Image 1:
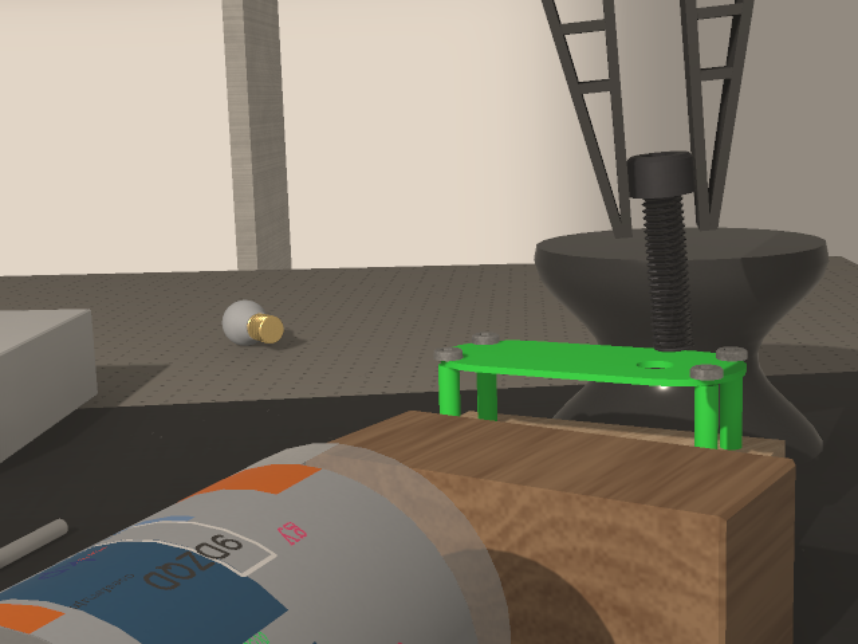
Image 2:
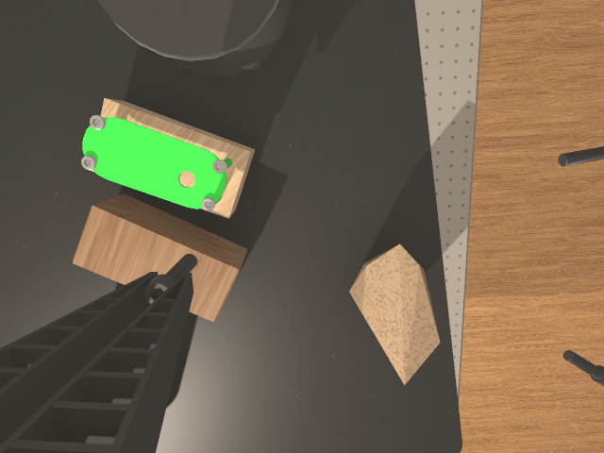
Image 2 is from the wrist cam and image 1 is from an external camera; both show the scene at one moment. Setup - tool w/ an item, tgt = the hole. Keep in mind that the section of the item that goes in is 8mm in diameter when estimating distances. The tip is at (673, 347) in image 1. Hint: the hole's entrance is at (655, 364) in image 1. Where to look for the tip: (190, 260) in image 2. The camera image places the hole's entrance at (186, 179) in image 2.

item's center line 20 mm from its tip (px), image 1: (665, 244)
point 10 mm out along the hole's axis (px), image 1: (655, 320)
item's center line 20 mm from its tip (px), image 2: (174, 277)
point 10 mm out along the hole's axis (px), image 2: (180, 182)
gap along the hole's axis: 12 mm
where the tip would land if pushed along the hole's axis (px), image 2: (196, 252)
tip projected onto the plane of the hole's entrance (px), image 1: (673, 407)
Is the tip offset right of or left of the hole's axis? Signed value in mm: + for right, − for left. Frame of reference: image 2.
2
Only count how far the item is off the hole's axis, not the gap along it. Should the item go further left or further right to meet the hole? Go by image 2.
left
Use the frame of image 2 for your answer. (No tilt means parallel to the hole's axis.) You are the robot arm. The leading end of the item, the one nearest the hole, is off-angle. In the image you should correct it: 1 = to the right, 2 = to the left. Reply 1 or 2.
2
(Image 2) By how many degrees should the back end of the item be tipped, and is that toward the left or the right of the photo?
4°, toward the right.
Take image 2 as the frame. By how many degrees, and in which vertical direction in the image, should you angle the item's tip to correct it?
2° down
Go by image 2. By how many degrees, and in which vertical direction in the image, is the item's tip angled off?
2° up
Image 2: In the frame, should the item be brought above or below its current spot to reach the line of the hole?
Above
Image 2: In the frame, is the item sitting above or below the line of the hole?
Below
